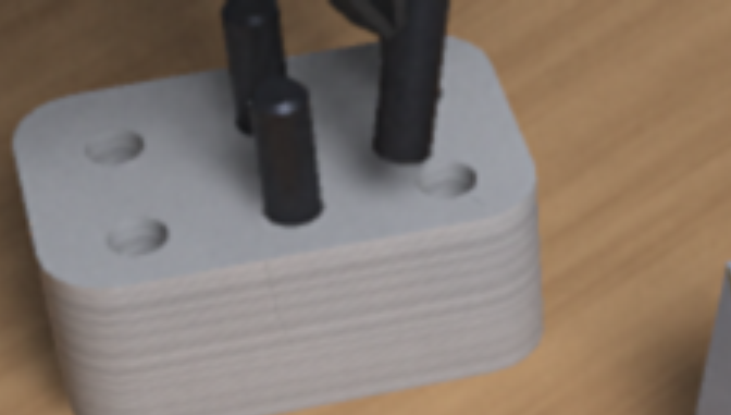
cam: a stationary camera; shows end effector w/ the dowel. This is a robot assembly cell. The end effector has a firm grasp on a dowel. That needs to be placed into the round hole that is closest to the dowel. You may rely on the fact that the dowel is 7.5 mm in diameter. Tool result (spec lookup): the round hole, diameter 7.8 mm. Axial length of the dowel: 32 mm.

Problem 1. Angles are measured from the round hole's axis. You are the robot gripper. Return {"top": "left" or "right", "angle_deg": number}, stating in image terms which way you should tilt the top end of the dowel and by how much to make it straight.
{"top": "left", "angle_deg": 11.5}
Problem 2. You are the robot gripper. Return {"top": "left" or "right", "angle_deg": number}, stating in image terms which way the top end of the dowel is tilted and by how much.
{"top": "right", "angle_deg": 11.5}
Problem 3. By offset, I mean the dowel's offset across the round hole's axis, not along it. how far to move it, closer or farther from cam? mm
farther, 5.5 mm
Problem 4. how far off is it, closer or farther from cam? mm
closer, 5.5 mm
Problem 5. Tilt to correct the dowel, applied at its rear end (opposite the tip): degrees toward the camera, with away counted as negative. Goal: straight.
16.6°
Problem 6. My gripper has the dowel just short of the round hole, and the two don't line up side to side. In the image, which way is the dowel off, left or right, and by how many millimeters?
Left, 5.4 mm
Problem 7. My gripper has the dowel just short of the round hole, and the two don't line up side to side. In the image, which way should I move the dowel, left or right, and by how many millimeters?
Right, 5.4 mm
